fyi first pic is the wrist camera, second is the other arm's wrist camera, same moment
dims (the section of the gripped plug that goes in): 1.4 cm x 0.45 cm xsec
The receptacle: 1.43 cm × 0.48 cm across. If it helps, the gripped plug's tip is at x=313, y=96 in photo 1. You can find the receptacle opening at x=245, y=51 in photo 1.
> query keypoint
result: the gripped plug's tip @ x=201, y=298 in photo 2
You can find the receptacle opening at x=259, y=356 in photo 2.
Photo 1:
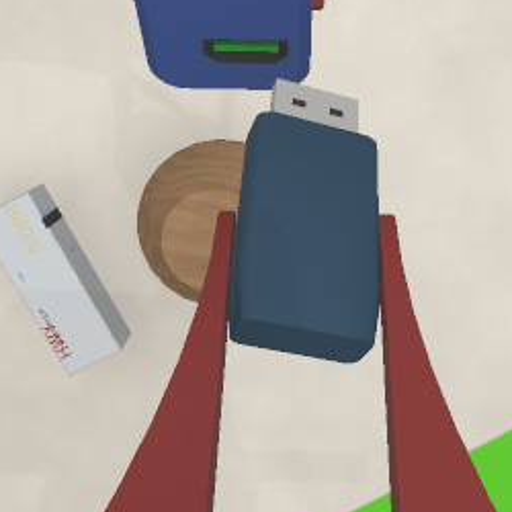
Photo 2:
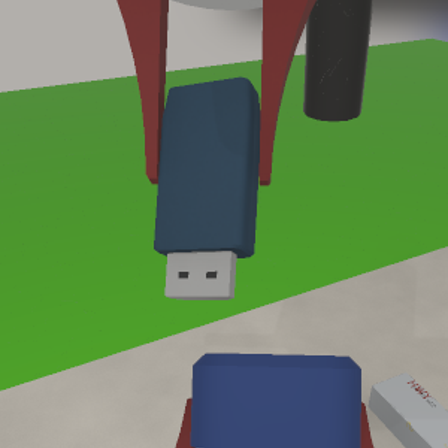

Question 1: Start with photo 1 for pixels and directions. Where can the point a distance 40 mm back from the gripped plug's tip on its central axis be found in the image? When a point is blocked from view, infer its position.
x=302, y=324

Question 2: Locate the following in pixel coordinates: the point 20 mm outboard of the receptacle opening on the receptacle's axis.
x=237, y=139

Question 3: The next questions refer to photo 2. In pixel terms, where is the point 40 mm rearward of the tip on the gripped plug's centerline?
x=212, y=104

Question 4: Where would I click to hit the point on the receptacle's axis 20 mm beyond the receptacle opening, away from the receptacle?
x=261, y=257

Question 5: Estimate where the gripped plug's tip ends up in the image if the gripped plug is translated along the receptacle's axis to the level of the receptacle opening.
x=199, y=354

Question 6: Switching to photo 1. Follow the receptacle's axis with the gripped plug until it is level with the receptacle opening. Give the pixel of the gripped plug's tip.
x=314, y=49

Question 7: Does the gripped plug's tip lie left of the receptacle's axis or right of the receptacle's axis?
right

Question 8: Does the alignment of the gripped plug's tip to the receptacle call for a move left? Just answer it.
yes

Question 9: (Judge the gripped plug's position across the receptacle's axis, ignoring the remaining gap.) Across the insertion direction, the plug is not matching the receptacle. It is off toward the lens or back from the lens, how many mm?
Toward the lens, 1.4 mm.

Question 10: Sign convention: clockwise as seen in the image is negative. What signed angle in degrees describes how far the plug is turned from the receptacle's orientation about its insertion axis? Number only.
-18
